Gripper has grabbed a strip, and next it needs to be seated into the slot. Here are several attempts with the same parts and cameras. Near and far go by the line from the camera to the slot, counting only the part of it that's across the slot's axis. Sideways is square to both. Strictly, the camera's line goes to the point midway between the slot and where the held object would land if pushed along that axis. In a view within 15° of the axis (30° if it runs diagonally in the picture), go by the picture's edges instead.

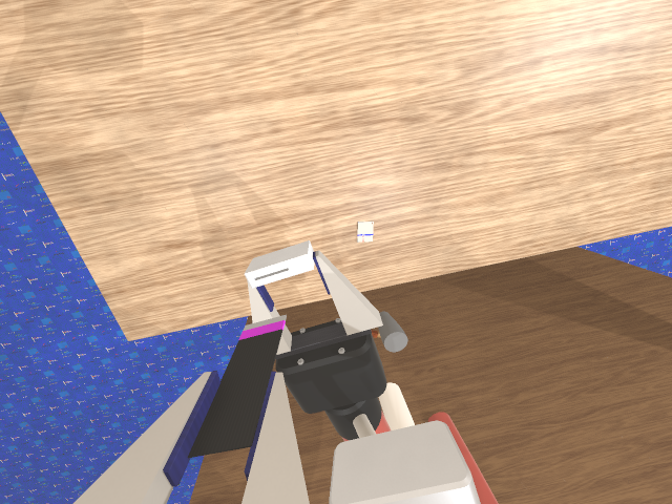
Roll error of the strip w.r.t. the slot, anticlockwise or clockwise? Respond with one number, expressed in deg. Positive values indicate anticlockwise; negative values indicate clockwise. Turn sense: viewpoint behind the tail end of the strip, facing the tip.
1
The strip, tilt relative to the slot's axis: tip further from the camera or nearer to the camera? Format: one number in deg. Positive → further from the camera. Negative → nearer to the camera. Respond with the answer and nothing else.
-4
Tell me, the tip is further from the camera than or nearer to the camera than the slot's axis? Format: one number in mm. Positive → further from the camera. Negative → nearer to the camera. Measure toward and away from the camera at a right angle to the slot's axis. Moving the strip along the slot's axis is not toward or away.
3.6
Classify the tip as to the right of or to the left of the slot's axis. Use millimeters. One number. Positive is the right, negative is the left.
5.7
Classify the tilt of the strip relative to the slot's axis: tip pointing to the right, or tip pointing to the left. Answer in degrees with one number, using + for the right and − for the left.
2
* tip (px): (265, 320)
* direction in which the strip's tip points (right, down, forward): [0.03, -0.44, 0.90]

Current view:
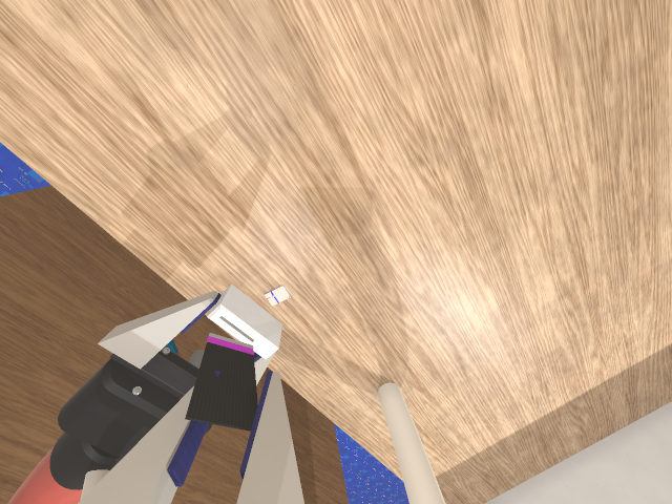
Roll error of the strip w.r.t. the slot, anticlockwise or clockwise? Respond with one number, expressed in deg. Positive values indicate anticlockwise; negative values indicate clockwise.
19
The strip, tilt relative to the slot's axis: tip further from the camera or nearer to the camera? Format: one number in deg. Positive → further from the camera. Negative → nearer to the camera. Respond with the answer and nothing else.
17
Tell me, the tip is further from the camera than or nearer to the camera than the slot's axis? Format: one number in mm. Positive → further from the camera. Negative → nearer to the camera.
-2.2
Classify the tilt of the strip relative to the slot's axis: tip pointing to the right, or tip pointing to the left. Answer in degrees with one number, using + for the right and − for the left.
-7
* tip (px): (231, 340)
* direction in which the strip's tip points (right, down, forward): [-0.31, -0.11, 0.94]

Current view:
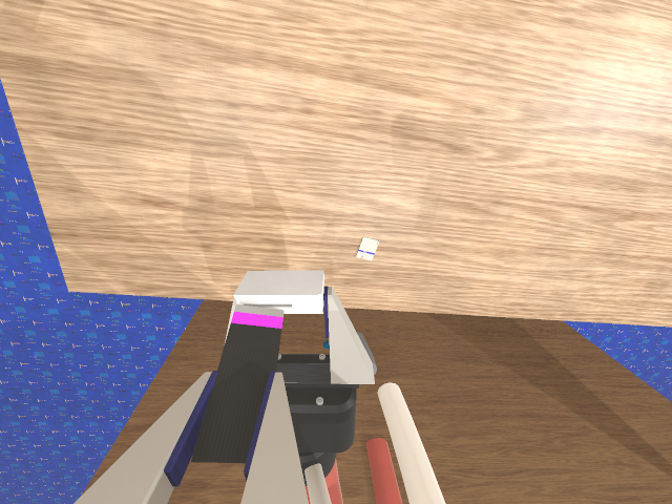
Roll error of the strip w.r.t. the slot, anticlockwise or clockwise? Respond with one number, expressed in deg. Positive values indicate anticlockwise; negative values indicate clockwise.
-15
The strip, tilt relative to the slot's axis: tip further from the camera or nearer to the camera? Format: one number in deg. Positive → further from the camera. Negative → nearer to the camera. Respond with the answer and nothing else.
-15
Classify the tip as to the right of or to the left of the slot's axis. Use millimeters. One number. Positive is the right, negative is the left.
-3.0
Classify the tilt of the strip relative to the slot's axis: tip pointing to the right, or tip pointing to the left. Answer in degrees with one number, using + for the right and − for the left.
-9
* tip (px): (260, 307)
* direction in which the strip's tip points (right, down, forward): [-0.01, -0.69, 0.72]
